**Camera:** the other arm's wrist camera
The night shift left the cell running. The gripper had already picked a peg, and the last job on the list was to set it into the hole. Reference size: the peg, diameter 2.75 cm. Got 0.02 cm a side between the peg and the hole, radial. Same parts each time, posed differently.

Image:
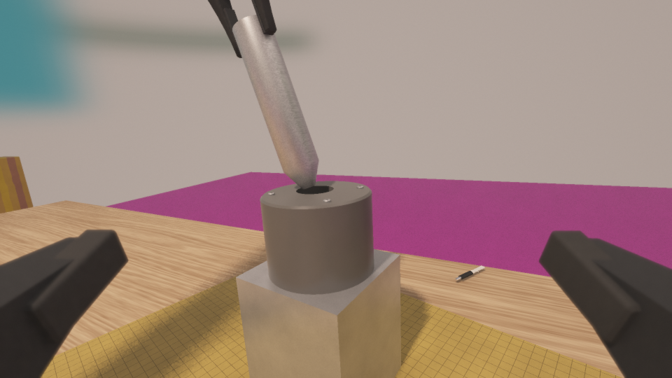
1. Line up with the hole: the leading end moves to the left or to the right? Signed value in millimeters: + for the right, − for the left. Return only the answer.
4.3
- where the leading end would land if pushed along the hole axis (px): x=309, y=189
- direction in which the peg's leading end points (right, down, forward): [0.33, 0.94, 0.08]
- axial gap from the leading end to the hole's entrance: 1.8 mm

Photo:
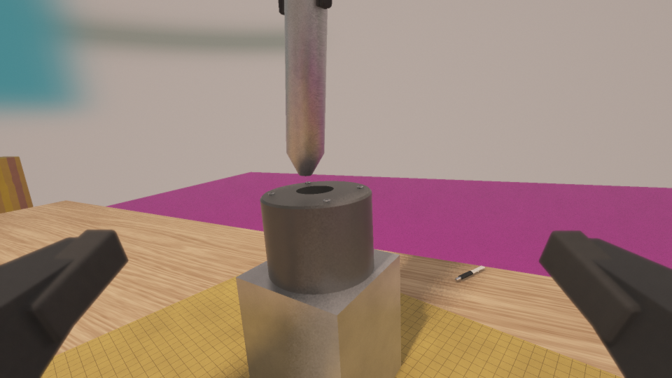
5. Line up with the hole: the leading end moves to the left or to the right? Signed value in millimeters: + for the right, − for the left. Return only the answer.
6.2
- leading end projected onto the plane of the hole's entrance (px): x=306, y=189
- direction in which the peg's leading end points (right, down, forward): [-0.03, 0.96, 0.28]
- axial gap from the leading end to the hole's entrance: 11.2 mm

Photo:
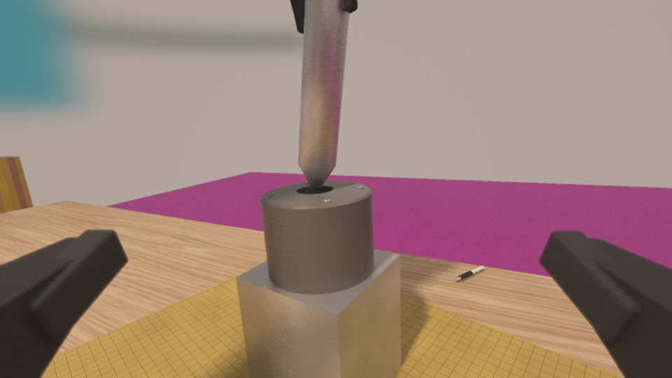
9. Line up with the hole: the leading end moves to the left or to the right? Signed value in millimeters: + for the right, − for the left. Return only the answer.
-0.8
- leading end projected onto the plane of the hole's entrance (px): x=315, y=189
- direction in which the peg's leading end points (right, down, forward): [-0.09, 0.93, 0.35]
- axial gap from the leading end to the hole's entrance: 2.9 mm

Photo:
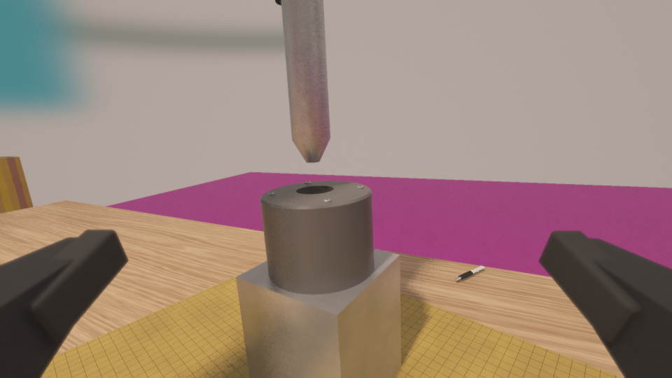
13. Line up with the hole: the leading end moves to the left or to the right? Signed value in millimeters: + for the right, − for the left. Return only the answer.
0.0
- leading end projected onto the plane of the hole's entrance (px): x=314, y=189
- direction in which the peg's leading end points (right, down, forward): [0.05, 0.98, 0.21]
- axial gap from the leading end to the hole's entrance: 20.6 mm

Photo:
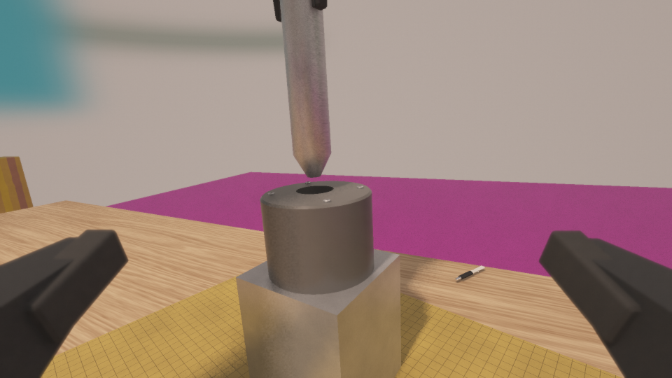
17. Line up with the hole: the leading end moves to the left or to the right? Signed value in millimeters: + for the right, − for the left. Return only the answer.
0.0
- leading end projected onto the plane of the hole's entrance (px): x=314, y=189
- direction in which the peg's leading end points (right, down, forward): [0.06, 0.97, 0.22]
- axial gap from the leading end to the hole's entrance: 10.0 mm

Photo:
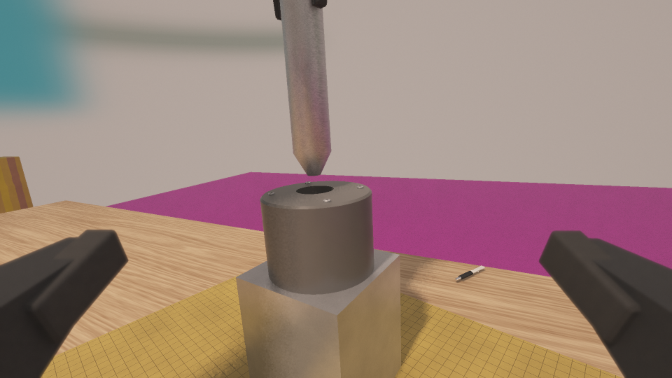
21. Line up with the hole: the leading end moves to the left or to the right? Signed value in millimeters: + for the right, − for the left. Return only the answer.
-0.1
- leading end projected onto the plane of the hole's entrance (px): x=315, y=189
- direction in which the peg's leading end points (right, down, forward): [0.06, 0.97, 0.21]
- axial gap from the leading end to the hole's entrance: 11.1 mm

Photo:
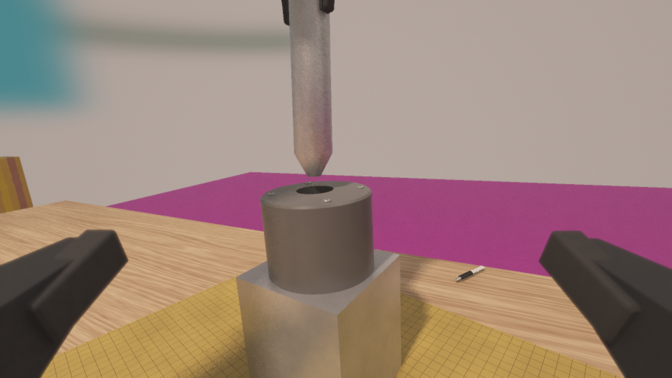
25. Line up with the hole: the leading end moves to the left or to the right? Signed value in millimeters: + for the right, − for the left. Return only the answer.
-0.1
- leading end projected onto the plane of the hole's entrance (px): x=315, y=190
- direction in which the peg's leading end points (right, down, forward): [0.02, 0.99, 0.12]
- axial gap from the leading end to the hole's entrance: 10.5 mm
